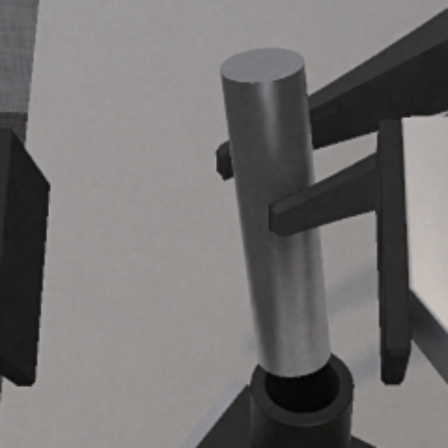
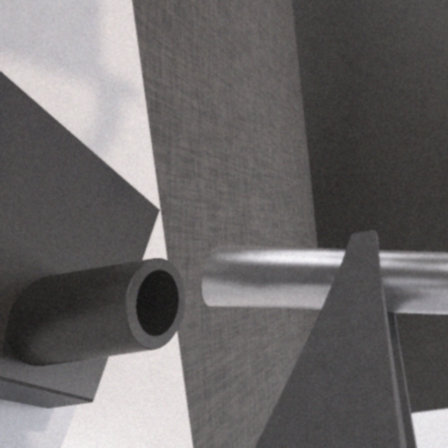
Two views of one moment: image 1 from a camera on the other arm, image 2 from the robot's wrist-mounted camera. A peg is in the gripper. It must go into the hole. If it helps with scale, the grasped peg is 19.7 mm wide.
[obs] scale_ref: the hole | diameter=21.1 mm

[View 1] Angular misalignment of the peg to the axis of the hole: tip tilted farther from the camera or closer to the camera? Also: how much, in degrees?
closer, 11°

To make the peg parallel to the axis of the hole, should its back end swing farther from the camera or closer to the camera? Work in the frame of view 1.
closer

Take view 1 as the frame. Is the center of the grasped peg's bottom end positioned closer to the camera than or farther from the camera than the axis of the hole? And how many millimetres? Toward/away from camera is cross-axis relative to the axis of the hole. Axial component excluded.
closer, 5.7 mm

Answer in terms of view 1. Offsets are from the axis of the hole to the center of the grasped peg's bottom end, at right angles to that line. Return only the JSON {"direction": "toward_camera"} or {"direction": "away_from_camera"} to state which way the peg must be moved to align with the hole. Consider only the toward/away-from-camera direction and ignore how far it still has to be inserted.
{"direction": "away_from_camera"}

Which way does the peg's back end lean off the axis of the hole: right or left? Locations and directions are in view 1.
left

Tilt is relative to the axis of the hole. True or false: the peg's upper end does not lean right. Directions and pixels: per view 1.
true
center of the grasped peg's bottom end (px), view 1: x=293, y=352
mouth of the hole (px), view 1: x=302, y=383
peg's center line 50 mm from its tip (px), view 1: x=275, y=189
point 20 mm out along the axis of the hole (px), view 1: x=303, y=334
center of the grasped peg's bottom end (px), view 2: x=216, y=274
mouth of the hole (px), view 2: x=159, y=301
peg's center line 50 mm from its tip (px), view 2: x=364, y=279
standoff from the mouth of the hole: 19.0 mm
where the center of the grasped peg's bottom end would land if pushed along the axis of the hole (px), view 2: x=163, y=283
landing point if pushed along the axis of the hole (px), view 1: x=292, y=399

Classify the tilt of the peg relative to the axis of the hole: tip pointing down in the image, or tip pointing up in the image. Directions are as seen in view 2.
up
